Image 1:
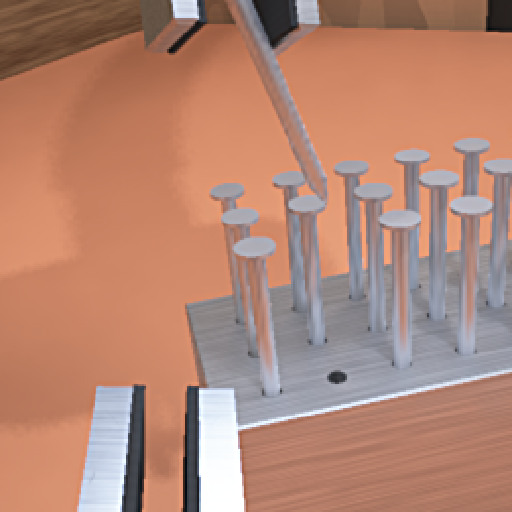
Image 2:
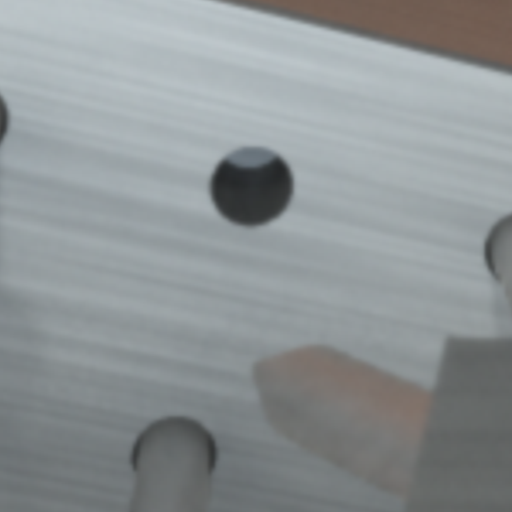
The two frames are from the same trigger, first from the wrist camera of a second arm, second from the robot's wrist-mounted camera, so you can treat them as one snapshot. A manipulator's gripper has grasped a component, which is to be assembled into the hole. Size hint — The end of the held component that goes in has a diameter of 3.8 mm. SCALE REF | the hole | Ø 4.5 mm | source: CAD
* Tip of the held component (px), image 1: x=326, y=203
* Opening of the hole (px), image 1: x=336, y=377
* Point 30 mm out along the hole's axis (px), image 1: x=329, y=262
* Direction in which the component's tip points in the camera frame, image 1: [0.41, 0.70, 0.58]
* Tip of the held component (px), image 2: x=257, y=368
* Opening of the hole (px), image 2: x=252, y=186
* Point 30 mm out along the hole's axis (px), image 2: x=255, y=302
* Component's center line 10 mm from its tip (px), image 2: x=352, y=413
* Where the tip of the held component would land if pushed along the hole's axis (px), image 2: x=252, y=181
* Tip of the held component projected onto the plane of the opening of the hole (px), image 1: x=337, y=378

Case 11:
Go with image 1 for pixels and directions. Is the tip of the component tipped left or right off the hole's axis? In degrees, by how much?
16 degrees right

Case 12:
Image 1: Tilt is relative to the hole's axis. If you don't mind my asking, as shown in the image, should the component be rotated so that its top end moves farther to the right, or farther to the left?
Its top end should move 16° farther to the right.

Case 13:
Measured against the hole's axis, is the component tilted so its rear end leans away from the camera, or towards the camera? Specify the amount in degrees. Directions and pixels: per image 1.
12 degrees towards

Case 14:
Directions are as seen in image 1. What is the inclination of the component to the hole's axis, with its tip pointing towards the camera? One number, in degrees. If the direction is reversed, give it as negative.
-12
